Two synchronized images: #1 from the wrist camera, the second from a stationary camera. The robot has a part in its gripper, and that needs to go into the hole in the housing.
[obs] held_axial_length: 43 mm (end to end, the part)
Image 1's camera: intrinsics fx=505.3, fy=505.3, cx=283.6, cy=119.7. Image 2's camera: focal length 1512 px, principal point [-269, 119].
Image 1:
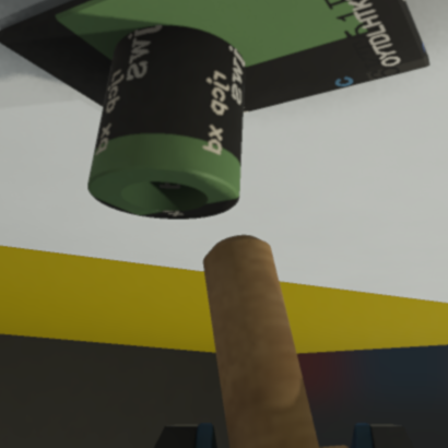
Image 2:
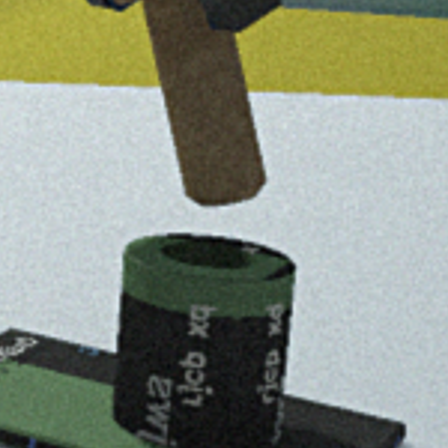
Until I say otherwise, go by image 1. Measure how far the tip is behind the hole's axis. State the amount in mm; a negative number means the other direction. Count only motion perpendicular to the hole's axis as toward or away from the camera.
11.8

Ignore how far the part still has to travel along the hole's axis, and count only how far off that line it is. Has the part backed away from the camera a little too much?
Yes

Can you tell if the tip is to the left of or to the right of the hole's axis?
Right

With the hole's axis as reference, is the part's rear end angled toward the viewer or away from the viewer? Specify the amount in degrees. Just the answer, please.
Toward, 12°

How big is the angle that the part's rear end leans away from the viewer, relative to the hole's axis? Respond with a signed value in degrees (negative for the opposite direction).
-12

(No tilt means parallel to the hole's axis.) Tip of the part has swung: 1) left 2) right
1

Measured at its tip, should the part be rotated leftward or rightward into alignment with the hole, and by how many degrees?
Rightward, 12°
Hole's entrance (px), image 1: [165, 197]
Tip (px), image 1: [235, 246]
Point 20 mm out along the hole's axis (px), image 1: [149, 325]
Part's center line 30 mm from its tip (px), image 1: [270, 427]
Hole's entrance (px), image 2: [208, 254]
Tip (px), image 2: [228, 200]
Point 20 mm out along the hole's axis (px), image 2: [220, 124]
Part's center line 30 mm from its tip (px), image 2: [187, 17]
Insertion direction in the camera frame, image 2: [-0.02, 0.98, 0.19]
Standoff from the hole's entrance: 4.6 mm
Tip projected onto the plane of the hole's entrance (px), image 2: [226, 228]
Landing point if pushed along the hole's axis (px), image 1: [236, 222]

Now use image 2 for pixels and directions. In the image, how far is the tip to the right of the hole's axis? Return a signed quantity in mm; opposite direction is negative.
2.2

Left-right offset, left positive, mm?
-2.2 mm

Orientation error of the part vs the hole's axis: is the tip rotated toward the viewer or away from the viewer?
Toward

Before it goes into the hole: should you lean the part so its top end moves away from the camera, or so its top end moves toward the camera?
toward
